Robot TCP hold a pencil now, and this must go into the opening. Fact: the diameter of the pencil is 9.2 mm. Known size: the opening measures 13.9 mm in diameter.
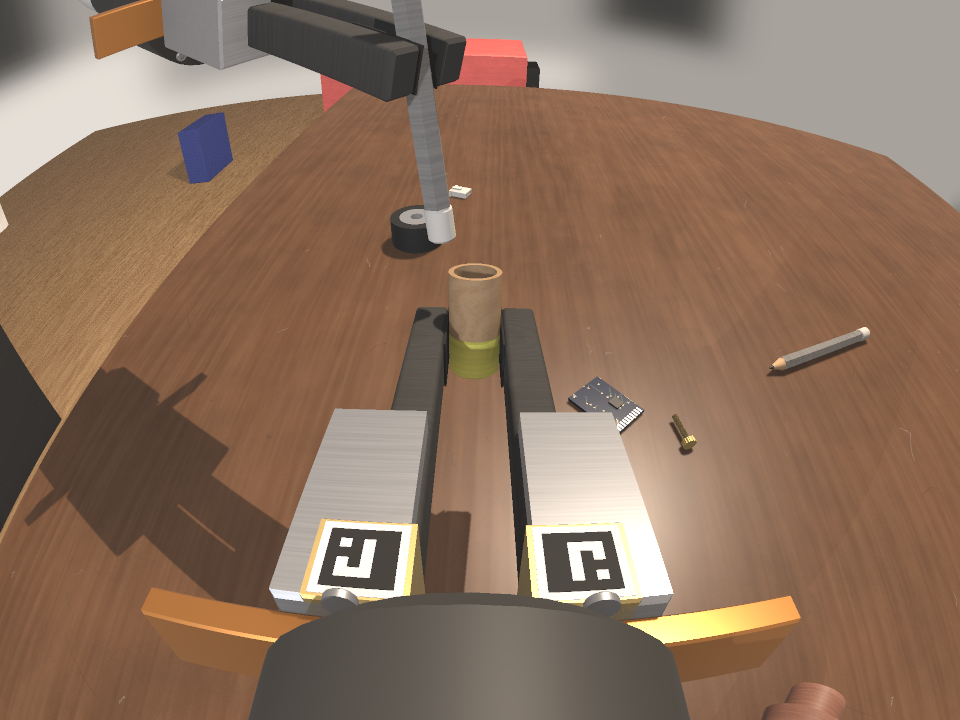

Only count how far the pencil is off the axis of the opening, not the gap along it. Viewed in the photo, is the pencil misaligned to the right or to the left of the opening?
Left
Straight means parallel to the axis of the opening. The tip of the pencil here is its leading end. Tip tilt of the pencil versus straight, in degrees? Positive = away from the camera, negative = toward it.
+11°
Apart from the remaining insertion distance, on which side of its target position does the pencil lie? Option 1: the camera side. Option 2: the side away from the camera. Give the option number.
2
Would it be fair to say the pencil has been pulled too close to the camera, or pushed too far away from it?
pushed
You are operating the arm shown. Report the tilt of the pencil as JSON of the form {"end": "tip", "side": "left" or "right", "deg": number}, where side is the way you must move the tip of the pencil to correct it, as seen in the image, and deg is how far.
{"end": "tip", "side": "left", "deg": 7}
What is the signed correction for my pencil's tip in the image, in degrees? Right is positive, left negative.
-7°
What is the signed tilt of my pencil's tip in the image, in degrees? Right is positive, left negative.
7°
